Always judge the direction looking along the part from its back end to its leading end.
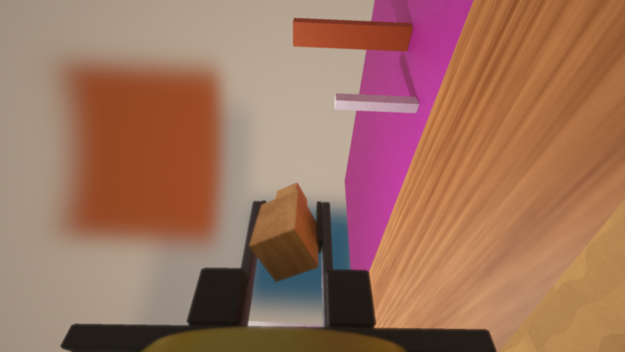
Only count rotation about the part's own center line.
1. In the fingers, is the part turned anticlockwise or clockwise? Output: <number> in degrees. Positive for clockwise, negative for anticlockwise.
-26
